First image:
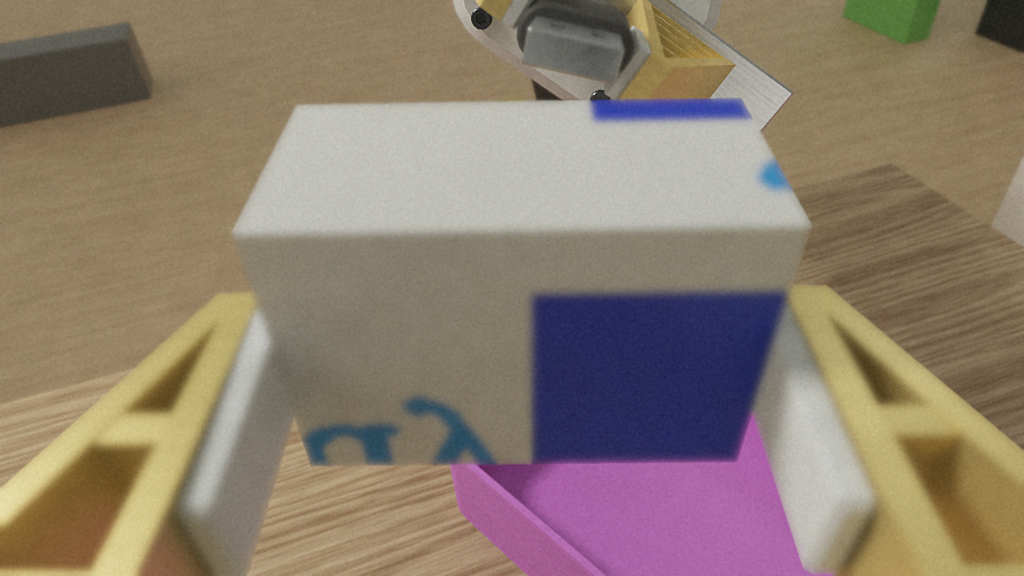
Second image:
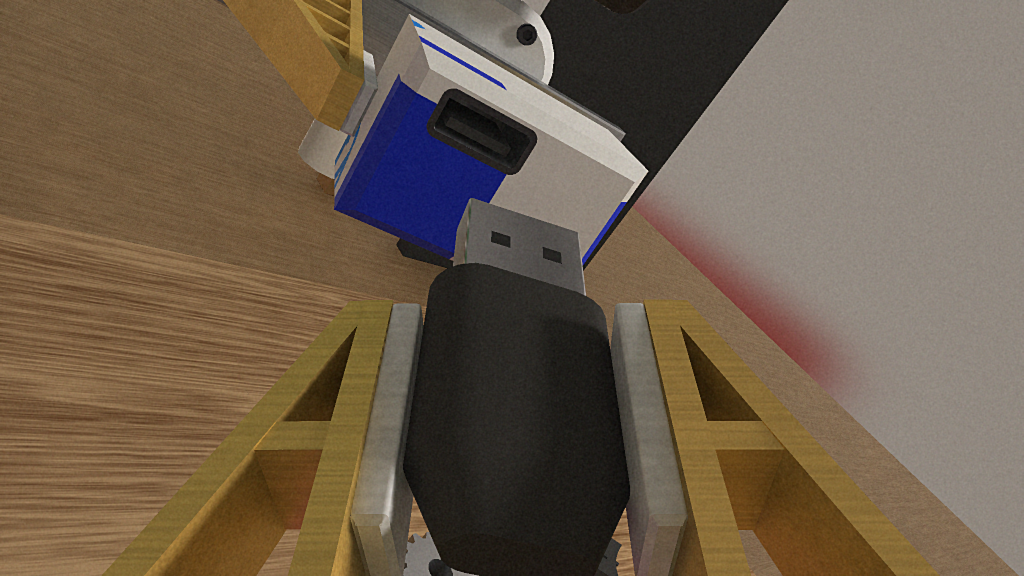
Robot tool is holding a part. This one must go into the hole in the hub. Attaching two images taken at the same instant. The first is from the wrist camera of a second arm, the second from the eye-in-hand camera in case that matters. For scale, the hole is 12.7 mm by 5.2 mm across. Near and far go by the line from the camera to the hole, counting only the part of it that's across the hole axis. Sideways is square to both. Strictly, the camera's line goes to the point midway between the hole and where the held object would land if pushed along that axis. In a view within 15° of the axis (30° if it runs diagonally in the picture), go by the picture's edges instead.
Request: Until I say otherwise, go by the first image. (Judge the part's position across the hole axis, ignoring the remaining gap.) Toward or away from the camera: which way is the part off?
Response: Away from the camera

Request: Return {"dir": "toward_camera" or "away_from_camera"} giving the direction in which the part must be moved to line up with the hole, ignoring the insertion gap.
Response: {"dir": "toward_camera"}

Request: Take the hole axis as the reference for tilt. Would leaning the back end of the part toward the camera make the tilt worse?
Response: No

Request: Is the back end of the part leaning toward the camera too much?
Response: No

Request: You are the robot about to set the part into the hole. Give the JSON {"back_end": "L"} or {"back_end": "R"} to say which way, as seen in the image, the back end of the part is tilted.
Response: {"back_end": "R"}

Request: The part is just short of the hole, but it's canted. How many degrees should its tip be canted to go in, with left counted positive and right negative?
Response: -3.2°
